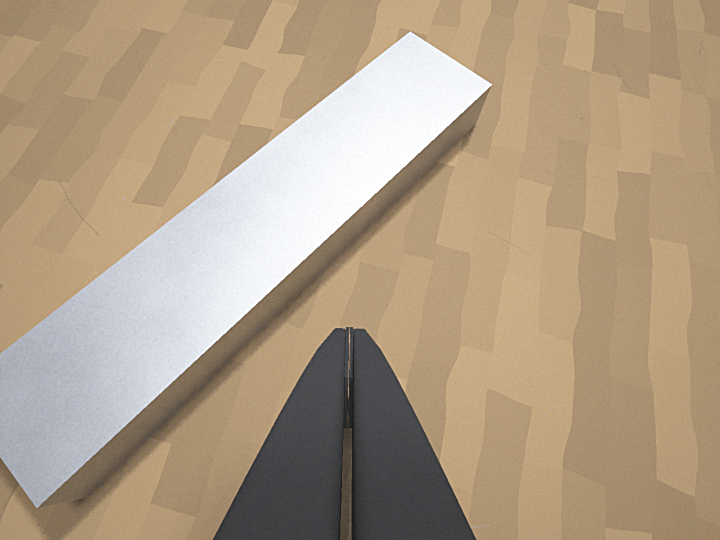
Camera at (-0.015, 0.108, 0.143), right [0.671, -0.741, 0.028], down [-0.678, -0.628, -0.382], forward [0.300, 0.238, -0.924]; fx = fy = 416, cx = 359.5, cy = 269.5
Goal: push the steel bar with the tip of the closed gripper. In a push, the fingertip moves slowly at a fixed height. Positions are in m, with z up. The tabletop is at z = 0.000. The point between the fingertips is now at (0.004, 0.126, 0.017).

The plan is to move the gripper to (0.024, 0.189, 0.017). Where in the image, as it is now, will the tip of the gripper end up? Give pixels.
(256, 185)

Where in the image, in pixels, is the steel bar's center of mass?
(274, 226)

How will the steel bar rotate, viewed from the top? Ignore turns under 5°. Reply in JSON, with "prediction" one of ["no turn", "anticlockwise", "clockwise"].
{"prediction": "no turn"}

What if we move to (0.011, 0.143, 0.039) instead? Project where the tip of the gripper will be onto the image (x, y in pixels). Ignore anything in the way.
(319, 268)

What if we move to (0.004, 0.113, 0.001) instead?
(376, 383)

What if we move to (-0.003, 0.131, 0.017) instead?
(320, 354)

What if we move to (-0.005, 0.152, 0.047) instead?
(247, 278)

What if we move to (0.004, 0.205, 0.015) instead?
(184, 199)
